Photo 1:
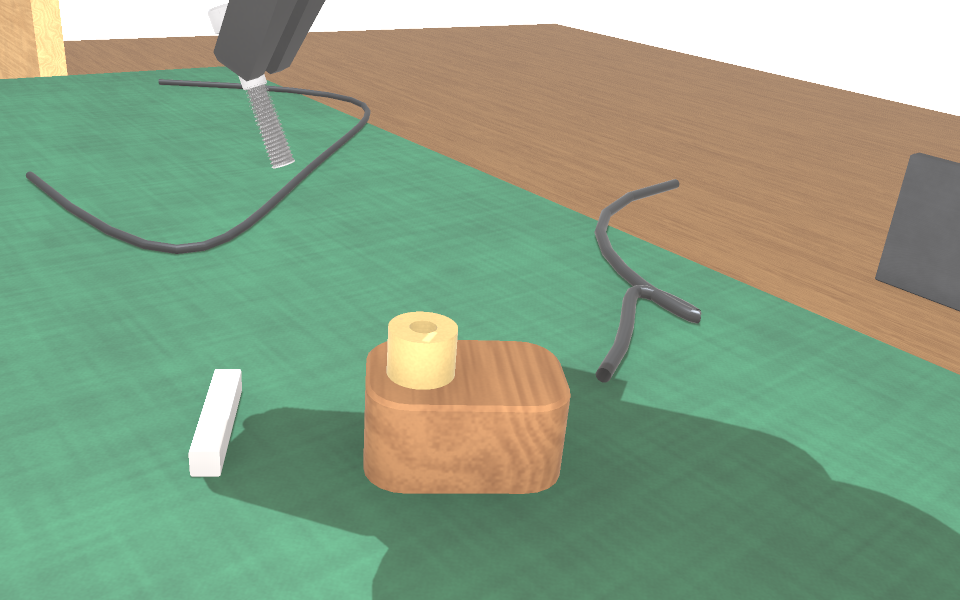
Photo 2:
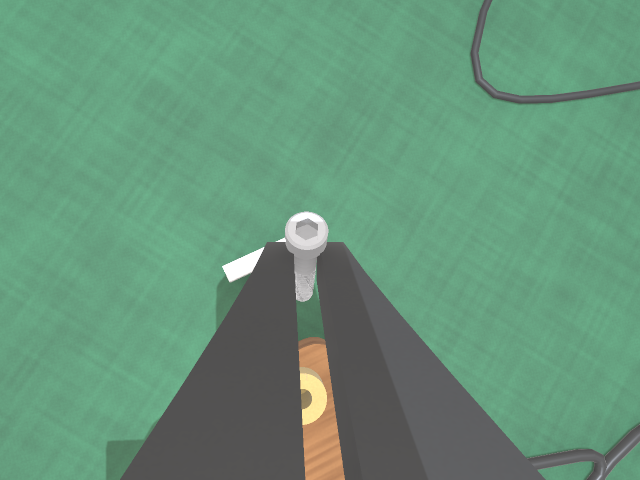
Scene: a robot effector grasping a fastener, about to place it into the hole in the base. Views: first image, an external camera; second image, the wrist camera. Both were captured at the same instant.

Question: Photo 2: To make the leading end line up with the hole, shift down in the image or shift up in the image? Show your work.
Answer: Leading end at x=302, y=292, hole at x=302, y=399
Gap along the axis ≈ 36.1 mm
Pushed straight in, it lands at x=298, y=290
Its miss has a component of 108.7 px up in the image
Scale that way ≈ 2.86 px/mm
Offset = 108.7 / 2.86 = 38.0 mm
Answer: Down
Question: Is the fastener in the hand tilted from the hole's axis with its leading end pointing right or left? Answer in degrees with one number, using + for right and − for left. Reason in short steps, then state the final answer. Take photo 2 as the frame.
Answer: Leading end at x=302, y=292
30 mm back along its center line: x=305, y=246
If it were straight, that would be at x=308, y=294
The difference has a component of 2.2 px left
At about 4.42 px/mm, that's 2.2 / 4.42 = 0.5 mm
Its rear end leans asin(0.5 / 30) = 1° that way, so its leading end points right
Answer: 1
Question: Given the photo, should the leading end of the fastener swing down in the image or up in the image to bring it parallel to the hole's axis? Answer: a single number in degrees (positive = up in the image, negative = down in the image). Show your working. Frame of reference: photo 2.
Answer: Leading end at x=302, y=292
30 mm back along its center line: x=305, y=246
If it were straight, that would be at x=308, y=294
The difference has a component of 48.3 px up in the image
At about 4.43 px/mm, that's 48.3 / 4.43 = 10.9 mm
Its rear end leans asin(10.9 / 30) = 21° that way, so its leading end points down in the image
Answer: 21
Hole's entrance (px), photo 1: x=423, y=326
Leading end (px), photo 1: x=283, y=164
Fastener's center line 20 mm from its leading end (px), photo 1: x=254, y=84
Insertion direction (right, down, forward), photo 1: [-0.08, 0.90, 0.42]
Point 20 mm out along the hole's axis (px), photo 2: x=304, y=414
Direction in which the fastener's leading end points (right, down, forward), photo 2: [-0.07, 0.46, 0.88]
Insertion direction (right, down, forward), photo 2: [-0.10, 0.11, 0.99]
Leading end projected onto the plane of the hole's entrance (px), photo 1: x=286, y=298
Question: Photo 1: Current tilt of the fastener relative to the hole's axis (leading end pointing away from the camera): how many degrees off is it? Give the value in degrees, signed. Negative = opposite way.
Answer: -9
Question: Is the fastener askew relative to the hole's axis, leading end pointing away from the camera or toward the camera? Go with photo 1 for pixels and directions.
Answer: Toward
